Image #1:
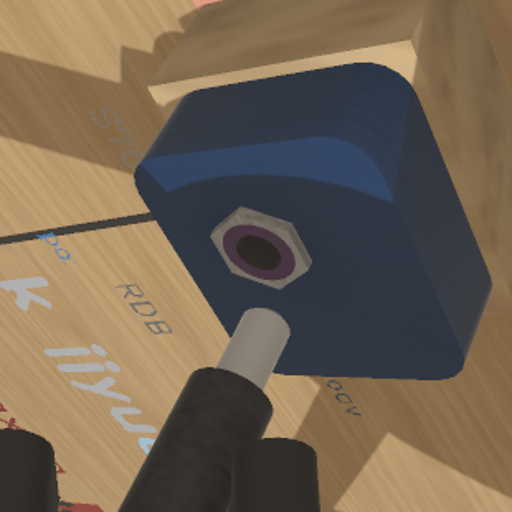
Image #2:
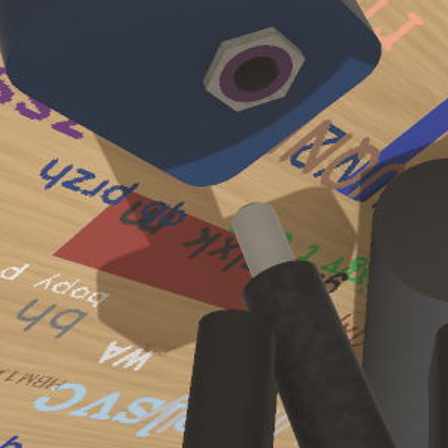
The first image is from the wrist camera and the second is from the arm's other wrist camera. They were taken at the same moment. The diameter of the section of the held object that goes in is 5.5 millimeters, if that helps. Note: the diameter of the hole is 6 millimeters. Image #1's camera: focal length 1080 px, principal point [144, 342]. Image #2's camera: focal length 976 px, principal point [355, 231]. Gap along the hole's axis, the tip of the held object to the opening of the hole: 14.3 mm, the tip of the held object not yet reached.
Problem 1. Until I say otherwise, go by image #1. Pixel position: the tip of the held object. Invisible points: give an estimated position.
[269, 319]
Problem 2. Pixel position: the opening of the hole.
[258, 252]
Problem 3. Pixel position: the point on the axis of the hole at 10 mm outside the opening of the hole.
[226, 312]
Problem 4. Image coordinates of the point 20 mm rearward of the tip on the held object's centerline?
[195, 466]
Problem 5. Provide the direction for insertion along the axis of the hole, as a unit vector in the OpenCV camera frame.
[0.43, -0.75, 0.51]
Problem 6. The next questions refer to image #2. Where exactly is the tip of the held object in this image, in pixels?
[250, 212]
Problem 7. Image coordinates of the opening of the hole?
[256, 74]
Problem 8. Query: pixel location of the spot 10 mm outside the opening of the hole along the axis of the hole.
[283, 132]
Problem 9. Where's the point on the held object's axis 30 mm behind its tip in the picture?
[340, 428]
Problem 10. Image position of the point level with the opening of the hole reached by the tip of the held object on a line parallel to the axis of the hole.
[215, 128]
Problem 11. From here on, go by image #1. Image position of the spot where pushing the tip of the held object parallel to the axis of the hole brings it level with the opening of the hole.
[314, 229]
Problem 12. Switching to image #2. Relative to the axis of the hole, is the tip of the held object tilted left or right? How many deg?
0 deg
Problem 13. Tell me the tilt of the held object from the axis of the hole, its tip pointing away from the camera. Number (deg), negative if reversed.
-1
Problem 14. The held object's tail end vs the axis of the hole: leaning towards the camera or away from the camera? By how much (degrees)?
Away, 1 deg
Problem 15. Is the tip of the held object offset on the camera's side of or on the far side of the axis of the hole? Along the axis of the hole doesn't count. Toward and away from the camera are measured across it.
Far side
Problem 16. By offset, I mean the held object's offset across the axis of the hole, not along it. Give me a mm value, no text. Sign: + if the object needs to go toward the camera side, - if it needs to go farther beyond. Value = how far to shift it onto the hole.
6.4
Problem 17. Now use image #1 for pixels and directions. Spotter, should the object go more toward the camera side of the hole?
No
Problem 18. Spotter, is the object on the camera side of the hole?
Yes
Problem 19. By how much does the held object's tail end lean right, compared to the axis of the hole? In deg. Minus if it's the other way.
0
